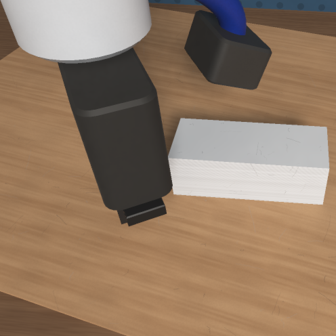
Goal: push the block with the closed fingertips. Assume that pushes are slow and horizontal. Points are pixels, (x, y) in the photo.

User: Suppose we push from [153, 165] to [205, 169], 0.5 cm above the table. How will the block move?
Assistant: It slides along with almost no turn.

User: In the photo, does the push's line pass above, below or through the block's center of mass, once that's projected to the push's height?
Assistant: Through it

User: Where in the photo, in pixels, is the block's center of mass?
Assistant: [250, 160]

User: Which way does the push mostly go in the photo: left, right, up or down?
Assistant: right
